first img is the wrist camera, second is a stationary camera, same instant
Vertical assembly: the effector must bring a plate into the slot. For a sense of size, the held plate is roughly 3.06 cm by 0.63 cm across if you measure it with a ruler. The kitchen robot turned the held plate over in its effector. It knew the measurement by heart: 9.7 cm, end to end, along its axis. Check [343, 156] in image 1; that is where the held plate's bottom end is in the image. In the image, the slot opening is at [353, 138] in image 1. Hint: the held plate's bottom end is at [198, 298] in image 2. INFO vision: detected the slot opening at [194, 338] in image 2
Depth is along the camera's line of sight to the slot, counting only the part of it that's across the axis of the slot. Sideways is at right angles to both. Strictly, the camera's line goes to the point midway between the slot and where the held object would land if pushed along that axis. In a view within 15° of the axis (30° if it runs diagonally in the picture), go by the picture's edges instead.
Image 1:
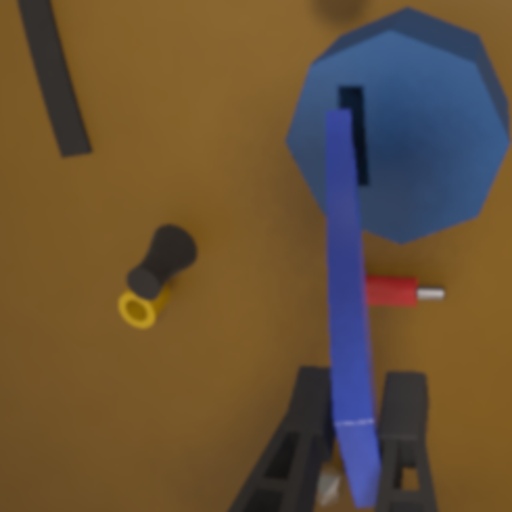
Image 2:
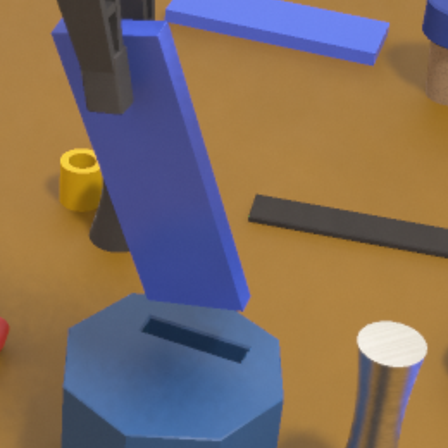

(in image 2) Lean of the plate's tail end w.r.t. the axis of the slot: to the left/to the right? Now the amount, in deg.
left, 17.3 deg

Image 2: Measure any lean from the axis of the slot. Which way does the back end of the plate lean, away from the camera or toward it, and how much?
Toward the camera, 6.5 degrees.

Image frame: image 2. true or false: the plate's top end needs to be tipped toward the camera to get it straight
false
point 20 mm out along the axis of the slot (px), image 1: [339, 163]
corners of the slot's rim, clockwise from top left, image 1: [337, 86], [362, 86], [368, 187], [345, 186]
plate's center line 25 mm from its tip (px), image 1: [345, 214]
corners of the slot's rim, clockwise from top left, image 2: [150, 316], [248, 347], [240, 362], [141, 330]
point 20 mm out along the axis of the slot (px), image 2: [199, 285]
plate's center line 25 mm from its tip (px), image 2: [177, 235]
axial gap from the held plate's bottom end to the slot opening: 15.3 mm
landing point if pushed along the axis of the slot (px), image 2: [194, 338]
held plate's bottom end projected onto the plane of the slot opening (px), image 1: [353, 138]
